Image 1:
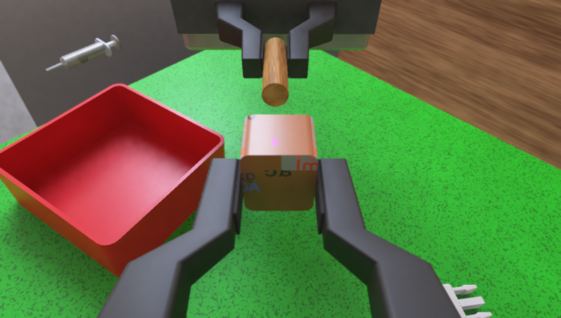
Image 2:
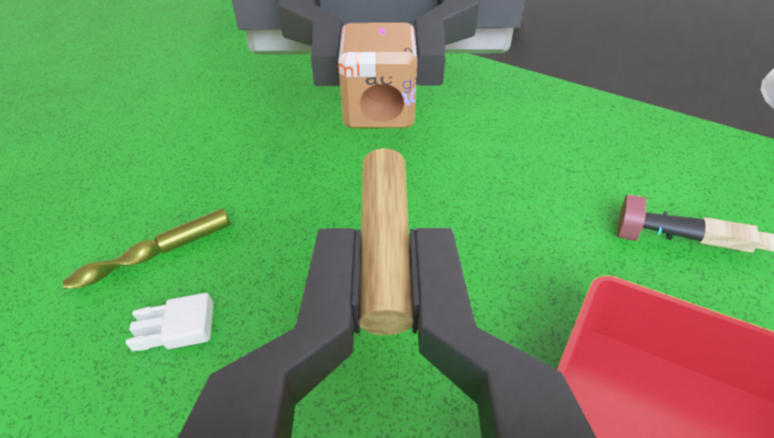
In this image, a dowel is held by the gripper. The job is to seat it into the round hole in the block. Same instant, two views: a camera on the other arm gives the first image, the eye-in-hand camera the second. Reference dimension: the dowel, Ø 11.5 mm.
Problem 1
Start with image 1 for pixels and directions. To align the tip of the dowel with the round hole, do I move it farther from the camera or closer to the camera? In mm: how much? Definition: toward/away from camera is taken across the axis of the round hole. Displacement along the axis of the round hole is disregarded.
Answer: 0.6 mm farther
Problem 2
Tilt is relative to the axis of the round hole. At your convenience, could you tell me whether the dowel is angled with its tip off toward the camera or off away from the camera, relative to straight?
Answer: Toward
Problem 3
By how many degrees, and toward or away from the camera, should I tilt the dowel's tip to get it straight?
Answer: 5 degrees, away from the camera.
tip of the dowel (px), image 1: (275, 95)
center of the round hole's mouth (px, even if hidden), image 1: (275, 144)
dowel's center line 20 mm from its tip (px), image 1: (275, 72)
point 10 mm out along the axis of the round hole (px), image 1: (275, 127)
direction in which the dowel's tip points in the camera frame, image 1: [0.00, 0.66, -0.75]
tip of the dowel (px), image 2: (383, 164)
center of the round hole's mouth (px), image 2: (382, 103)
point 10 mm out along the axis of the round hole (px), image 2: (382, 122)
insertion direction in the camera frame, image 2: [-0.01, -0.73, 0.68]
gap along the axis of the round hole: 30.1 mm
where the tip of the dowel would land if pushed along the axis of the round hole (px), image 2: (383, 101)
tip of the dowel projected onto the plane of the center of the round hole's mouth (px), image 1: (274, 143)
